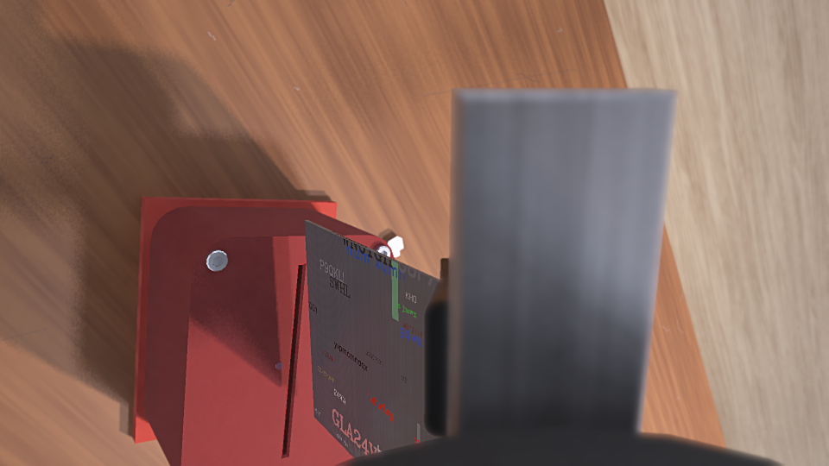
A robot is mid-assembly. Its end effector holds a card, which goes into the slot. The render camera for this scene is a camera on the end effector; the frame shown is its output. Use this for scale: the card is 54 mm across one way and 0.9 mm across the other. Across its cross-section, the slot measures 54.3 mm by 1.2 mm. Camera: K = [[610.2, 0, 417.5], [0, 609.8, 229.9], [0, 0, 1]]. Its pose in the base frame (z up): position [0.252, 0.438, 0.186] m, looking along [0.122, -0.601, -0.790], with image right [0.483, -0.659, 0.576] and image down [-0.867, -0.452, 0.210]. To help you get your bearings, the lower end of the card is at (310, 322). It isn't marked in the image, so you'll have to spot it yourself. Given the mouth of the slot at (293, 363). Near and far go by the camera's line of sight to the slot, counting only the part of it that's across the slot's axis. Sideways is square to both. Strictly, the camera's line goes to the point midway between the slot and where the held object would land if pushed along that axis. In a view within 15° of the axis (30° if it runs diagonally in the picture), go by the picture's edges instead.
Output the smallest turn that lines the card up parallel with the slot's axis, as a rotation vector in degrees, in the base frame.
[0, 0, 0]
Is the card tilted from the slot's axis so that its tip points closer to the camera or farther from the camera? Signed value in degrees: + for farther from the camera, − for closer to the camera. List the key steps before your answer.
If it were straight, the card would be seen about 33° from end-on
It's seen about 33° from end-on
Its rear end leans 33 - 33 = 0°
So: 0
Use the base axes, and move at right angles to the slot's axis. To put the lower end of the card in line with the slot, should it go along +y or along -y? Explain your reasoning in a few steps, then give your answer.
Move down in the image ≈ 10.8 mm, along [-0.97, 0.23, 0.00]
Move farther from the camera ≈ 8.9 mm, along [-0.23, -0.97, 0.00]
y: 10.8 × 0.23 + 8.9 × -0.97 = -6.1 mm
So: -y
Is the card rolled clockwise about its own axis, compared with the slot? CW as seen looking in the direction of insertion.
no
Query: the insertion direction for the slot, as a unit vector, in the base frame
[0.00, 0.00, -1.00]
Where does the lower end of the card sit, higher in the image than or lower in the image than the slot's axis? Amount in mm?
10.8 mm higher
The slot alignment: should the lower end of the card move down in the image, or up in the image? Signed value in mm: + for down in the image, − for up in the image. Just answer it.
10.8
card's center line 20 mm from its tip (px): (348, 351)
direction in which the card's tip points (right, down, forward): [-0.58, -0.21, 0.79]
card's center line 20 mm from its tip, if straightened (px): (348, 351)
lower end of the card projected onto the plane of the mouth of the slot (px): (298, 313)
